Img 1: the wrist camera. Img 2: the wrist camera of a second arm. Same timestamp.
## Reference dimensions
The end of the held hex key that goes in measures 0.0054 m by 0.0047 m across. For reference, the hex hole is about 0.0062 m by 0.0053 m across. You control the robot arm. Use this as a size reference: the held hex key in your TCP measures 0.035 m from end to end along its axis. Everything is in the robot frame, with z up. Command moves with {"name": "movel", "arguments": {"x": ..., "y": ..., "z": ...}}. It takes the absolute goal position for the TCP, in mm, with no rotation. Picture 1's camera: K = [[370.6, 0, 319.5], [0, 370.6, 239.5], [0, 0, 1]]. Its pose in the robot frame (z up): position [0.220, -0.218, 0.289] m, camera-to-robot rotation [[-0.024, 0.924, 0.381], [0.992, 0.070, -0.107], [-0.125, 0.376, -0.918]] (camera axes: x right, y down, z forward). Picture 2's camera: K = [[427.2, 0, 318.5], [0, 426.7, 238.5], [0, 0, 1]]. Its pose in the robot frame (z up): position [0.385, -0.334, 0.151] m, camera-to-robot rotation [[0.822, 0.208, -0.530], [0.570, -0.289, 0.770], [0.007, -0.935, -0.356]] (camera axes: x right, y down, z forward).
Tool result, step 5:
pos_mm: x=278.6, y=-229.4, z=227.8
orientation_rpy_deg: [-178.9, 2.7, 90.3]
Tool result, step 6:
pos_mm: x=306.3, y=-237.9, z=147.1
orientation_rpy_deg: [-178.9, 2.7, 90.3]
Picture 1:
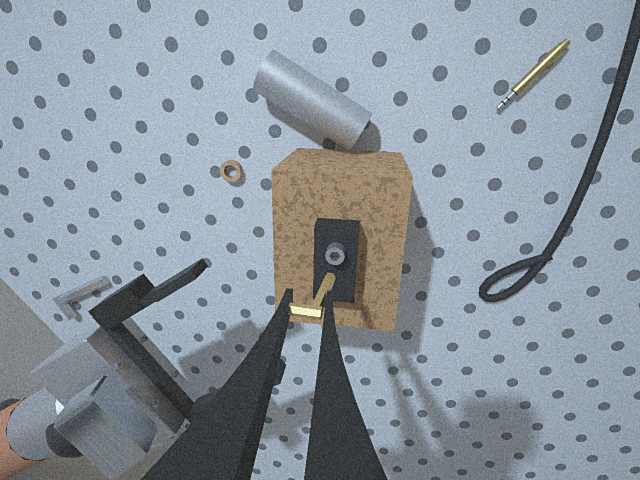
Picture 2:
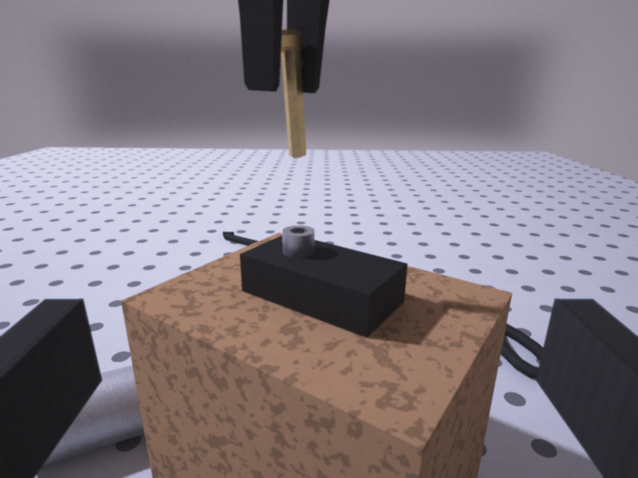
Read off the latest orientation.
[-178.9, 2.7, 90.3]
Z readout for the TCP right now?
147.1
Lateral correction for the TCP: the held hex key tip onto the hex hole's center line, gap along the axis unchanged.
{"name": "movel", "arguments": {"x": 306.3, "y": -237.9, "z": 147.1}}
